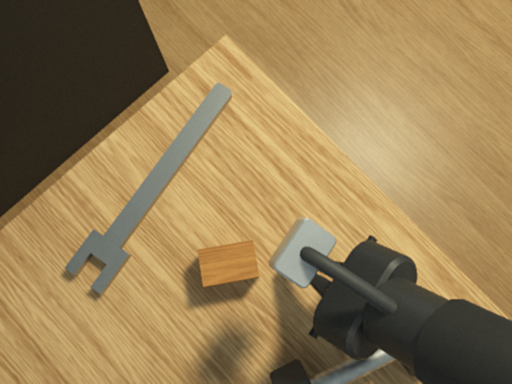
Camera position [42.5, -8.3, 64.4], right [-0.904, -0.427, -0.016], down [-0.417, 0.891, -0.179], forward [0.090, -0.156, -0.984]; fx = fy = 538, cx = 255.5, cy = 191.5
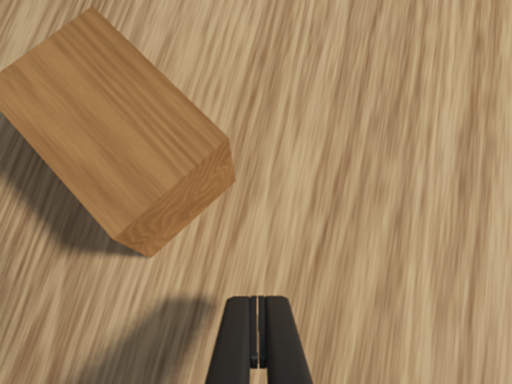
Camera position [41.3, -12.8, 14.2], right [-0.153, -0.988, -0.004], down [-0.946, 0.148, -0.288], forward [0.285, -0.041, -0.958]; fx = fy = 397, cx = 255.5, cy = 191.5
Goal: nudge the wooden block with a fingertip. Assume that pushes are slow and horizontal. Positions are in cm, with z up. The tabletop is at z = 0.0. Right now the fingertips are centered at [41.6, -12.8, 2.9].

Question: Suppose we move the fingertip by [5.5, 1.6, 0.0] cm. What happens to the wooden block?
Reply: It slides, and turns counterclockwise by about 15° (seen from above).

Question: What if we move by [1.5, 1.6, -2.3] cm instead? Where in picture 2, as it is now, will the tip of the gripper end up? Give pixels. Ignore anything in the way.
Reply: [202, 263]

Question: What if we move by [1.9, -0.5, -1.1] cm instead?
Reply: [262, 236]
